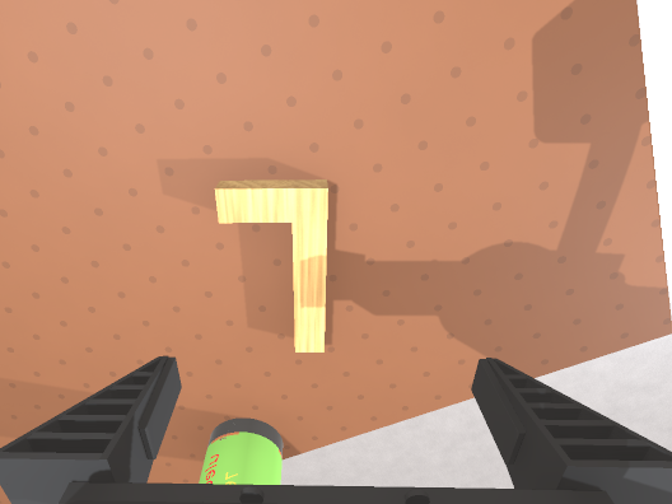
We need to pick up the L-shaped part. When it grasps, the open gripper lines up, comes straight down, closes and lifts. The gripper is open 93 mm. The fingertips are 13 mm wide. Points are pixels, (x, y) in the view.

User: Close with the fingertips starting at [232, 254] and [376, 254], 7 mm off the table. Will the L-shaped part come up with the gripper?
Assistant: Yes
